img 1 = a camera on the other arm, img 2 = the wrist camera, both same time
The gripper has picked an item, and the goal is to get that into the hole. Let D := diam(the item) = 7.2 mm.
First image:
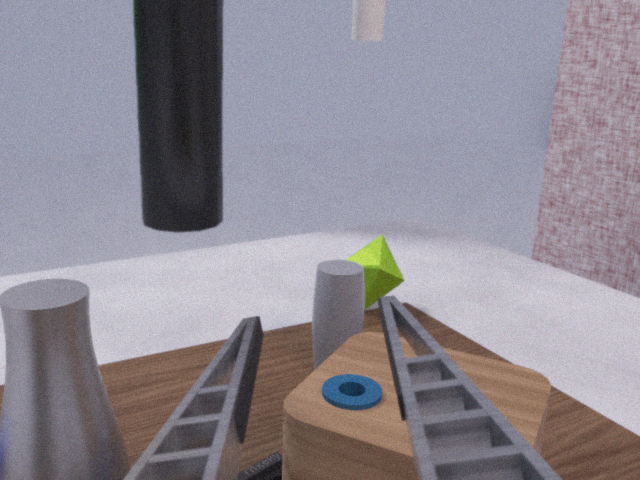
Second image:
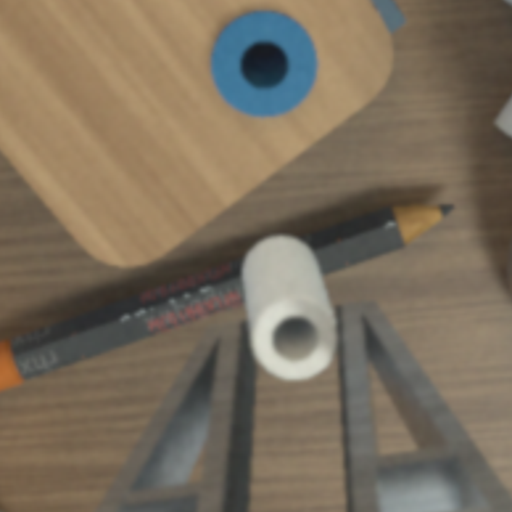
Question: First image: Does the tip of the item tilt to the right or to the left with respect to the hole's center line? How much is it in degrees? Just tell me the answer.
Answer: 0.2° left
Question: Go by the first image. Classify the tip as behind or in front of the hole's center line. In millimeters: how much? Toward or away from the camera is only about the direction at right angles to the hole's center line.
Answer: 1.6 mm behind
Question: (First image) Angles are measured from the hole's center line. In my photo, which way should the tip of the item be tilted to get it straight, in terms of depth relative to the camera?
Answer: Toward the camera
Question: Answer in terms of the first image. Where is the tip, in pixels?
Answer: (367, 39)
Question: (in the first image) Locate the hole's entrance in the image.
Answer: (352, 388)
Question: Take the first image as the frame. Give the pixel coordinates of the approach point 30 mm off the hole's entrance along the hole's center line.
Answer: (358, 285)
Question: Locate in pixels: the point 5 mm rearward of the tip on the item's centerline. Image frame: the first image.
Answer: (368, 16)
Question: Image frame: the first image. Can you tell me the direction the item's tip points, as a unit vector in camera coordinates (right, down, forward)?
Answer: [-0.03, 0.93, 0.36]
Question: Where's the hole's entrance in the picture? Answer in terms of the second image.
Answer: (264, 65)
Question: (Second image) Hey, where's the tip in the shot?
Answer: (280, 273)
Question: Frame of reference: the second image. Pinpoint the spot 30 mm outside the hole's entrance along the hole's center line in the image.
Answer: (267, 109)
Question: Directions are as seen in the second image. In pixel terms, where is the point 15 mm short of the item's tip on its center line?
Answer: (290, 319)
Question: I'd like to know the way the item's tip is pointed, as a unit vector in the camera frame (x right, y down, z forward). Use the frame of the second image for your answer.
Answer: [-0.07, -0.18, 0.98]
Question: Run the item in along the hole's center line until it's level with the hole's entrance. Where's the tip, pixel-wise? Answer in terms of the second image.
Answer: (266, 77)
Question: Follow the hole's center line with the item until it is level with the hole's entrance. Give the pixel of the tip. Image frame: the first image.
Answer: (347, 385)
